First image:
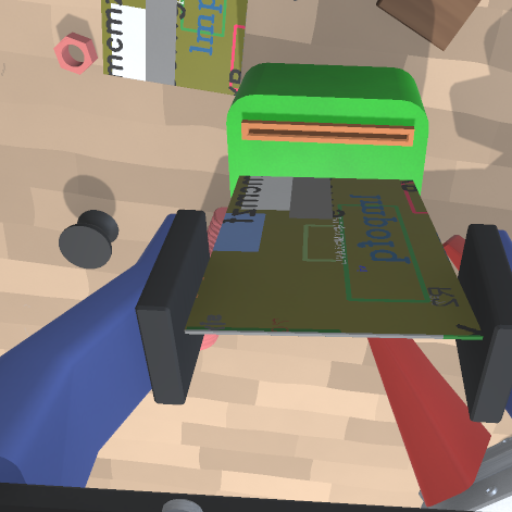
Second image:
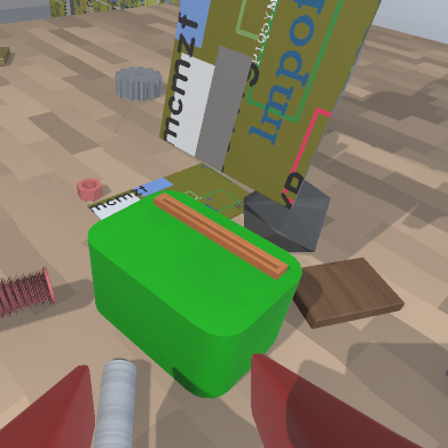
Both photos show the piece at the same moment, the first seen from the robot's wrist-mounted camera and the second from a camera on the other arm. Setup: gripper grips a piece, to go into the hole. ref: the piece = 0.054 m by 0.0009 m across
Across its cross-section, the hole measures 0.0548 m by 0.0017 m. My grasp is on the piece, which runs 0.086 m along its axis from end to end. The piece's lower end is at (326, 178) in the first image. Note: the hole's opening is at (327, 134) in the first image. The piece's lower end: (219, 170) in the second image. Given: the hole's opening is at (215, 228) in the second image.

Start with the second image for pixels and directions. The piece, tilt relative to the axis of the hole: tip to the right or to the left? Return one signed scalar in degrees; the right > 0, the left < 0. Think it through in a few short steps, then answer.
Tip at (219, 170)
30 mm back along its center line: (247, 68)
If it were straight, that would be at (234, 69)
The difference has a component of 12.0 px to the right
At about 3.74 px/mm, that's 12.0 / 3.74 = 3.2 mm
Its tail end leans asin(3.2 / 30) = 6° that way, so its tip points to the left
So: -6
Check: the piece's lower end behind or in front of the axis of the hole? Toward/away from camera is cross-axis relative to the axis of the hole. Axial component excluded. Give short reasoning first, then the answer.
The second image: tip at (219, 170), hole at (215, 228)
The first image: tip at (326, 178), hole at (327, 134)
Let g be the gap along the axis, d the offset away from the second image's camera, and s the offset to the right in the second image
s ≈ -1.9 mm
In the second image it looks 18.6 mm out along the axis: 0.79 g + 0.61 d = 18.6
In the first image it looks 13.6 mm out along the axis: 0.39 g - 0.76 d - 0.53 s = 13.6
Solving: g = 26.0 mm, d = -3.2 mm
So: in front
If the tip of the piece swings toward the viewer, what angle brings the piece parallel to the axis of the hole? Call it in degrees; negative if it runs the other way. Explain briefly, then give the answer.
If it were straight, the piece would be seen about 61° from end-on
It's seen about 66° from end-on
Its tail end leans 66 - 61 = 5° away from the viewer, so its tip points toward the viewer
So: -5
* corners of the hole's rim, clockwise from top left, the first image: (249, 129), (405, 135), (404, 139), (250, 133)
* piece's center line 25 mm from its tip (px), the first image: (327, 208)
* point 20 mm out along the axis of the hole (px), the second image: (223, 181)
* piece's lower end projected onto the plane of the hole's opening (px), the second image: (209, 233)
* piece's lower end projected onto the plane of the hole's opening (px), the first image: (327, 144)
